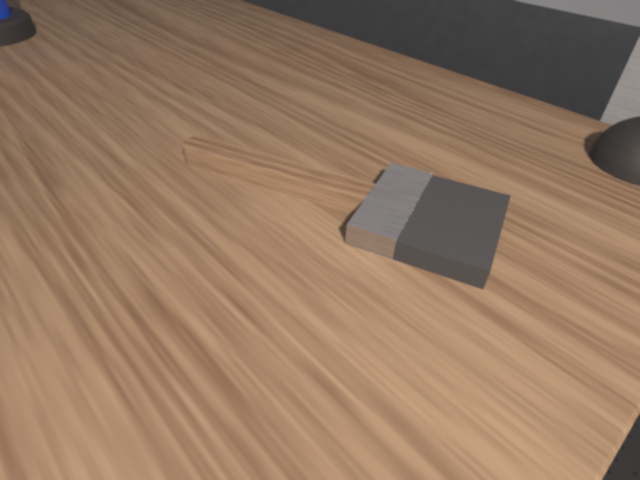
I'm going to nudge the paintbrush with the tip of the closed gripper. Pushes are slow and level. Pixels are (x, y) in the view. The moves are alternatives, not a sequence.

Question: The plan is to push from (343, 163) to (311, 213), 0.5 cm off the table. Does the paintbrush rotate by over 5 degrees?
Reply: Yes.

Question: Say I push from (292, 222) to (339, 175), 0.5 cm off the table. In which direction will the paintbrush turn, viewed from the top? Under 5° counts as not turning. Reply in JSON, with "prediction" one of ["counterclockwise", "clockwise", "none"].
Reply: {"prediction": "clockwise"}

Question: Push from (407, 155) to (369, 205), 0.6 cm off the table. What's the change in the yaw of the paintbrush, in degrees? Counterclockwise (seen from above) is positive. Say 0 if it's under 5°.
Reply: 0

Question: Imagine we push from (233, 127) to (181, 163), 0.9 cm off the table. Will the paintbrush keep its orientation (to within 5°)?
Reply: No

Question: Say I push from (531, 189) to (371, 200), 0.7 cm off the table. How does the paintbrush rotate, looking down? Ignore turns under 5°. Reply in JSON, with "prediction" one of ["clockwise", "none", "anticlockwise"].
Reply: {"prediction": "clockwise"}

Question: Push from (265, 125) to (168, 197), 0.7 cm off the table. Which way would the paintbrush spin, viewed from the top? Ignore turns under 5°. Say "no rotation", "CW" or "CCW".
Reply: CCW
